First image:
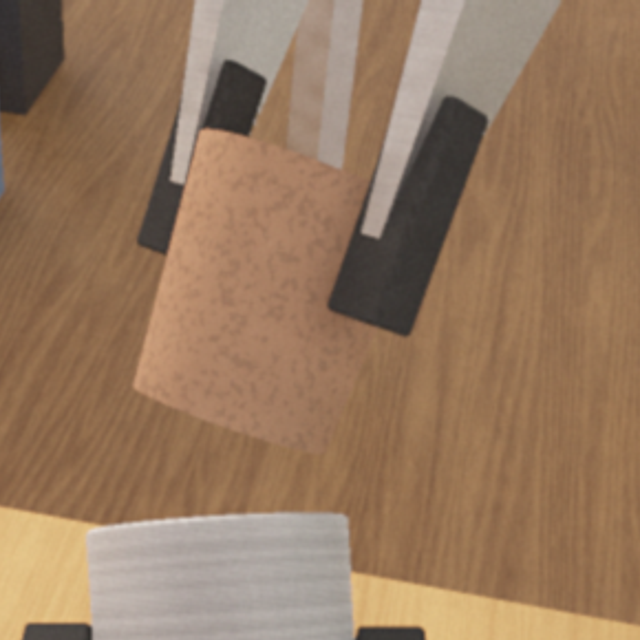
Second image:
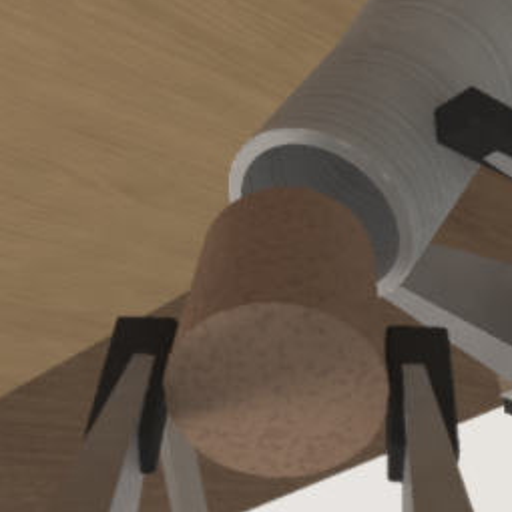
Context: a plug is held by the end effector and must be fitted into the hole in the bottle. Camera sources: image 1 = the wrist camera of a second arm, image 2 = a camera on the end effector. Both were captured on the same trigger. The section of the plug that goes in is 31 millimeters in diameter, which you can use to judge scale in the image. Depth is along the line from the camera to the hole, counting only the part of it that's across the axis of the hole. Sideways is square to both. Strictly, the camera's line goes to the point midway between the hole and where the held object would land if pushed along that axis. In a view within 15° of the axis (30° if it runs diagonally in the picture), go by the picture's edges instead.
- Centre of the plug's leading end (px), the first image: (229, 419)
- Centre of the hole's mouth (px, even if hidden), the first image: (216, 524)
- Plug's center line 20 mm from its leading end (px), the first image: (276, 283)
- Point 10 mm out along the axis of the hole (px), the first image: (212, 455)
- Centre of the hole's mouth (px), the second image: (318, 219)
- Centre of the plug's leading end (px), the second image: (287, 261)
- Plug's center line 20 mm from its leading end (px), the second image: (281, 331)
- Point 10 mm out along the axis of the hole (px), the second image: (293, 252)
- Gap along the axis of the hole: 15 mm
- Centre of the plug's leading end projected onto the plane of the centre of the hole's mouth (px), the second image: (326, 211)
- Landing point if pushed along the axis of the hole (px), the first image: (236, 523)

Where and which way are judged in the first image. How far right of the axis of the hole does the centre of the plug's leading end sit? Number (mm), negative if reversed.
3

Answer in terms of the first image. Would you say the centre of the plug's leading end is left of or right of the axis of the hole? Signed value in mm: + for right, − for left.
3

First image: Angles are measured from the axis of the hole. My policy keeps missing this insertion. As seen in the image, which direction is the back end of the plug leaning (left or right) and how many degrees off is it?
Right, 22 degrees

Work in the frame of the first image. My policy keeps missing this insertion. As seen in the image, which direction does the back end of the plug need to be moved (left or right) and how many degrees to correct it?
Left, 22 degrees

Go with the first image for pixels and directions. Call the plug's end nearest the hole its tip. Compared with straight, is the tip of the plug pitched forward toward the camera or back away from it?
The tip is pitched back away from the camera.

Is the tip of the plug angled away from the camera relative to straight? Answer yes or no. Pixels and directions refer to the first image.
yes

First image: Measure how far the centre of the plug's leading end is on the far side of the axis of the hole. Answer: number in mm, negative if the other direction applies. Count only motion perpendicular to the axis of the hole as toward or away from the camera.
0

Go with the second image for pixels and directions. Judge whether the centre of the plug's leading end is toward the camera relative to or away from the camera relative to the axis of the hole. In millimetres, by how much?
3 mm toward

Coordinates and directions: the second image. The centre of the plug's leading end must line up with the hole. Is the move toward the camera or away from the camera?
Away
